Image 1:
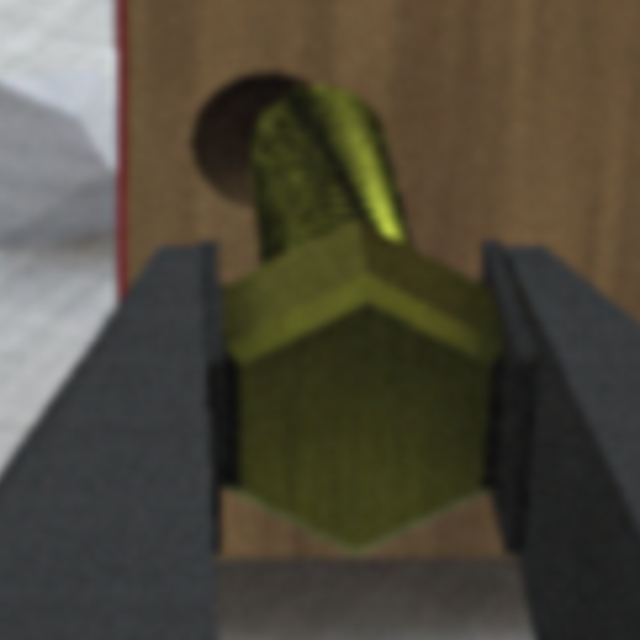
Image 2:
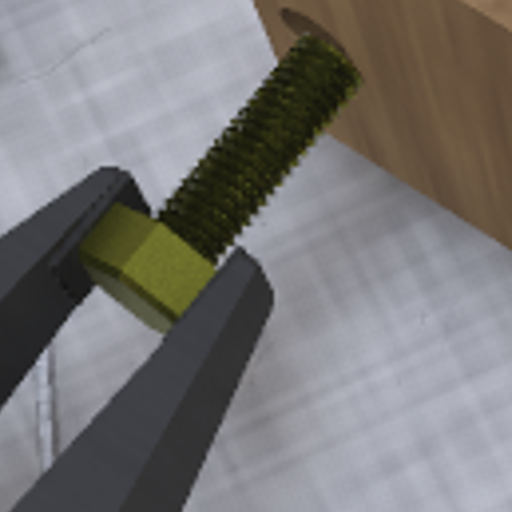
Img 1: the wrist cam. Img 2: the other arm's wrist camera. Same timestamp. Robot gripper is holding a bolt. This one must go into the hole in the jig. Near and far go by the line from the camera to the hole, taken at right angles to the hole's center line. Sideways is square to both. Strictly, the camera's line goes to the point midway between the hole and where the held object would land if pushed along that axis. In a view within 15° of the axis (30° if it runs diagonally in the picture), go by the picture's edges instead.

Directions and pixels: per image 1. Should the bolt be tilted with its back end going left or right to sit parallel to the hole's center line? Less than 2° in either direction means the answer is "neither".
neither

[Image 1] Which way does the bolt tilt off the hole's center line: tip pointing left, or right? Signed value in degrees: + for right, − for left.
0.2

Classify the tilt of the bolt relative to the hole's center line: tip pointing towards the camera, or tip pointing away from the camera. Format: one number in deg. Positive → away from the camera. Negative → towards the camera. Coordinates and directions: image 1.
1.5

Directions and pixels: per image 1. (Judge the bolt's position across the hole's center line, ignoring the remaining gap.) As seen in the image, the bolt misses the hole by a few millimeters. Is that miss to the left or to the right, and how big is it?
To the right, 4.3 mm

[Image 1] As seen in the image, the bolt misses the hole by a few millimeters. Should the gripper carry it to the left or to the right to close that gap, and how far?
To the left, 4.3 mm
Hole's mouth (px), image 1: (266, 141)
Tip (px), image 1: (318, 145)
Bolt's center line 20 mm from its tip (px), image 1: (334, 249)
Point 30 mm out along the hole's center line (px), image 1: (286, 312)
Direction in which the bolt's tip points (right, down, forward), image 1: [0.00, -0.38, 0.93]
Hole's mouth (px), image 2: (316, 38)
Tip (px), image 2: (333, 60)
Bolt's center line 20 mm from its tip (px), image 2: (249, 162)
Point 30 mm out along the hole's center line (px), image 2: (192, 194)
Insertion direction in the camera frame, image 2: [0.55, -0.79, 0.26]
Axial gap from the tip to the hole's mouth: 1.6 mm
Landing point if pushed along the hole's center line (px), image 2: (339, 52)
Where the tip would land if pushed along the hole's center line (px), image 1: (316, 138)

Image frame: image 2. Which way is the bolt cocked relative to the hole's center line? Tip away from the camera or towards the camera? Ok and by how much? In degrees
1.2° away
